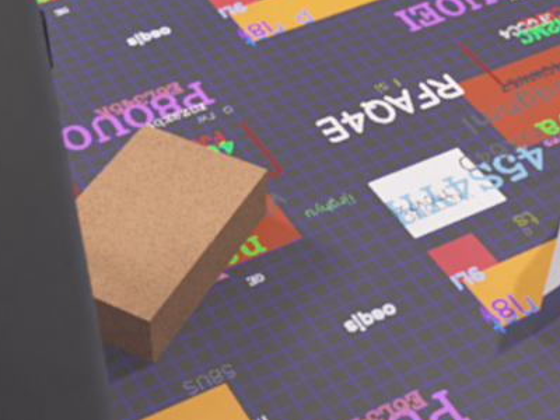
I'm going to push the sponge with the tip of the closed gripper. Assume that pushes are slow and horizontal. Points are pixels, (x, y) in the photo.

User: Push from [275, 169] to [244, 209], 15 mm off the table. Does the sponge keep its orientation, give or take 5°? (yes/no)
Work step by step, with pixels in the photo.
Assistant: In the photo, it goes mostly down.
The center of mass is at [148, 237].
The push's line passes right of the center of mass.
Pushing down, right of the center of mass, turns it clockwise.
Answer: no
